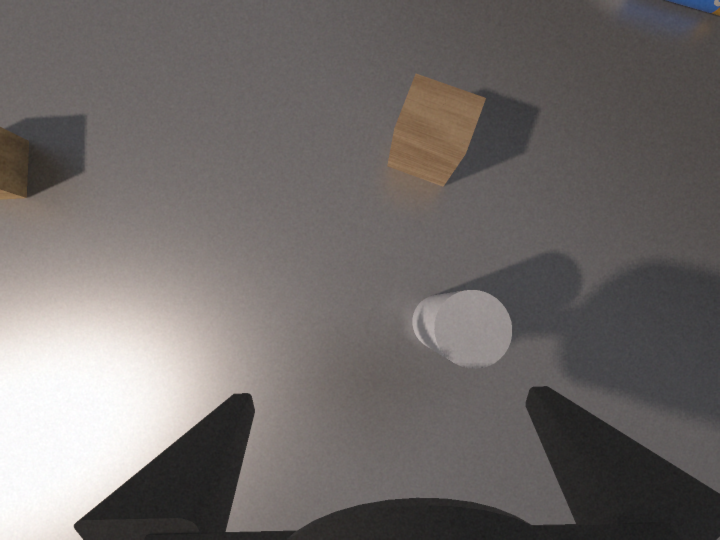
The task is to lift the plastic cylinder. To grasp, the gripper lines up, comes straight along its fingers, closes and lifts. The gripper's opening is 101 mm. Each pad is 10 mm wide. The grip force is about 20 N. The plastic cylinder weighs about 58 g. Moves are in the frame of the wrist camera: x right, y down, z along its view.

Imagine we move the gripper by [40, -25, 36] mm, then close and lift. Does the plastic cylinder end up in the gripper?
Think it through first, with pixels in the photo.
Open fingertips: [361, 320] and [575, 315]
Their height above the table: 60 mm
Way in: clear.
The fingers overlap it by 12 mm from their tips.
Width at the pads: 34 mm
Once gripped, the pads press on it head-on.
Weight: about 58 g
Center of mass: [453, 324]
The pads can hold that.
Answer: Yes

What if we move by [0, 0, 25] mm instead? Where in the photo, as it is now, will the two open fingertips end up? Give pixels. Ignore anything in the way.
[270, 379] and [500, 374]

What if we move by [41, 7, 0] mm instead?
[364, 422] and [639, 415]

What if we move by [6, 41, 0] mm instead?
[270, 513] and [544, 507]

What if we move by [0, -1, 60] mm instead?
[286, 358] and [473, 354]

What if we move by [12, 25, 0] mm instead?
[287, 471] and [561, 464]

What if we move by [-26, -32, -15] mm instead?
[159, 321] and [470, 313]

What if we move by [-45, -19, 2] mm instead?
[132, 349] and [403, 343]

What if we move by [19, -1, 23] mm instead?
[314, 379] and [546, 373]
